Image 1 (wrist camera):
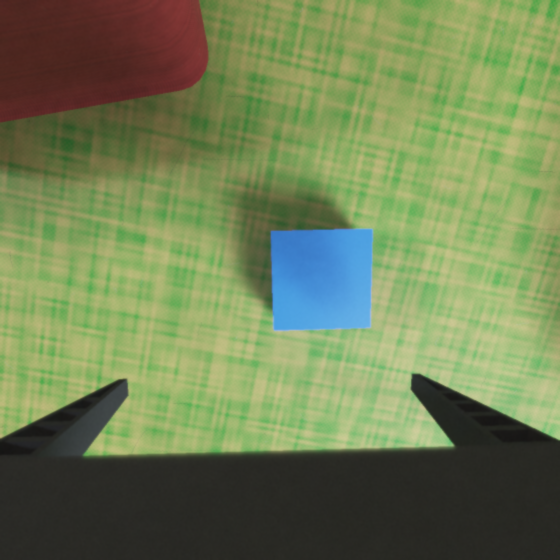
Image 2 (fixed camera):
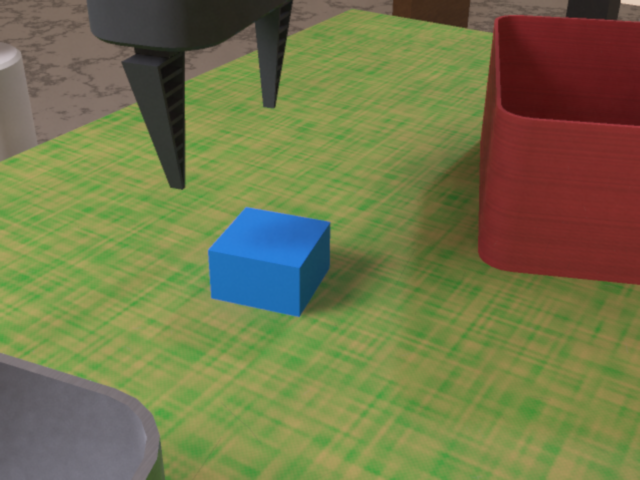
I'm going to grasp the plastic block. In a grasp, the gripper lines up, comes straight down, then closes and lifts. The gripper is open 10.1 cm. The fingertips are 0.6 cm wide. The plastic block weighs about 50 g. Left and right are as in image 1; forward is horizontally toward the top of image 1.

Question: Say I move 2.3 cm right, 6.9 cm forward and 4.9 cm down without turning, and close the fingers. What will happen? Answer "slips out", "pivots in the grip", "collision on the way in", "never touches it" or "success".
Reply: never touches it

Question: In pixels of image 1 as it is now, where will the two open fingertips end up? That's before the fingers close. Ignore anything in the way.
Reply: (213, 199) and (420, 199)
